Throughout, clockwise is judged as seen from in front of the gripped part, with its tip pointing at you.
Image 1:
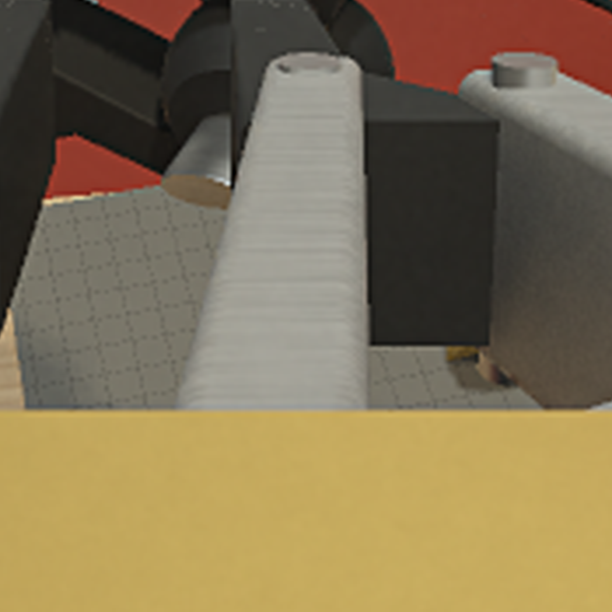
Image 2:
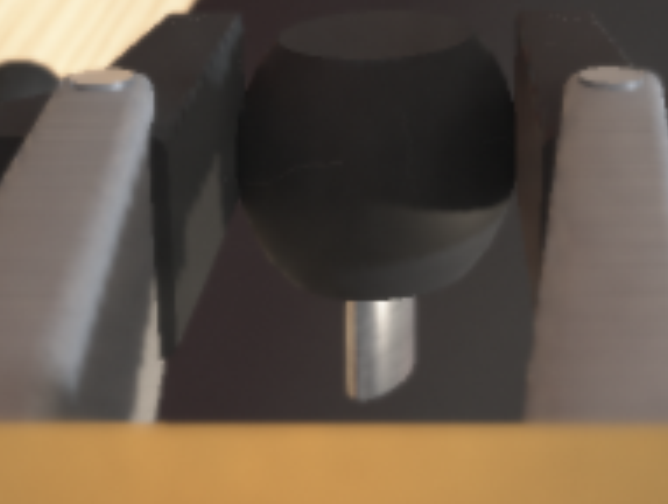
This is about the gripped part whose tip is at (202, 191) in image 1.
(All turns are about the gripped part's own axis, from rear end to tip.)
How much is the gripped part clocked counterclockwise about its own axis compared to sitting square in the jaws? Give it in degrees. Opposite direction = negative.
24
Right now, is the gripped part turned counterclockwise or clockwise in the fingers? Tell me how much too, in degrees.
24° counterclockwise
